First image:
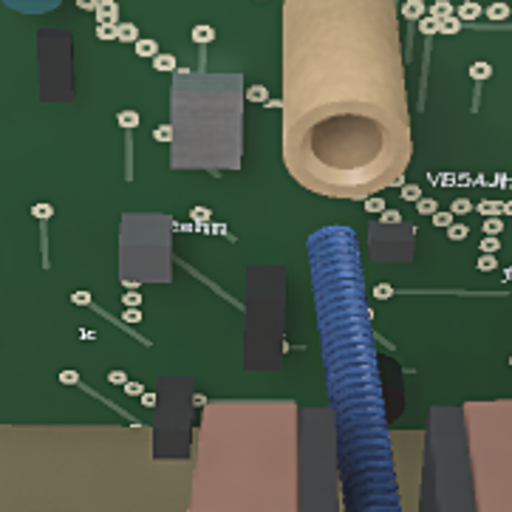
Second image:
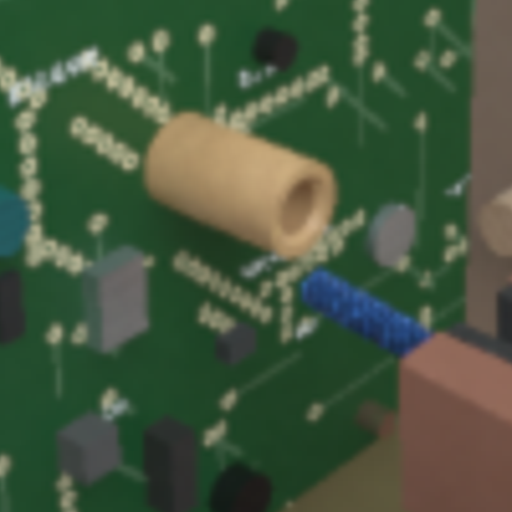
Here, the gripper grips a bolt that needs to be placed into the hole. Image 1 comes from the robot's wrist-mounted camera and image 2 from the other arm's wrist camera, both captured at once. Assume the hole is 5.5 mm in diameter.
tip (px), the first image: (331, 238)
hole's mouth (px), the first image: (347, 150)
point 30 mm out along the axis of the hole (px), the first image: (369, 504)
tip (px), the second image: (311, 285)
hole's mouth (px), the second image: (303, 211)
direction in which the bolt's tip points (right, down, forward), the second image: [-0.83, -0.43, 0.36]
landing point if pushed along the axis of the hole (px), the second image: (298, 280)
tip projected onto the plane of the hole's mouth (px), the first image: (331, 222)
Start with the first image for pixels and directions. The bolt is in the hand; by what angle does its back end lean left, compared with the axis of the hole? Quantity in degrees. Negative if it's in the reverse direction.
-5
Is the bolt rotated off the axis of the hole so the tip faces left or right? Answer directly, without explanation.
left
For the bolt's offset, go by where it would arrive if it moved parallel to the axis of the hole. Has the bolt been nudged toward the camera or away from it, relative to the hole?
Away from it
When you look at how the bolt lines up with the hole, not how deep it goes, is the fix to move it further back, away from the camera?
No
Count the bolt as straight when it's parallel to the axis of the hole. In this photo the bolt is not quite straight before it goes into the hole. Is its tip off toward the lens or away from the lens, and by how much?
Toward the lens, 12°
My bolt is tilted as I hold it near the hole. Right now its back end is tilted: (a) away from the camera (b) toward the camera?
a
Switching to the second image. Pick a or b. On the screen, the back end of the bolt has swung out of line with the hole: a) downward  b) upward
a
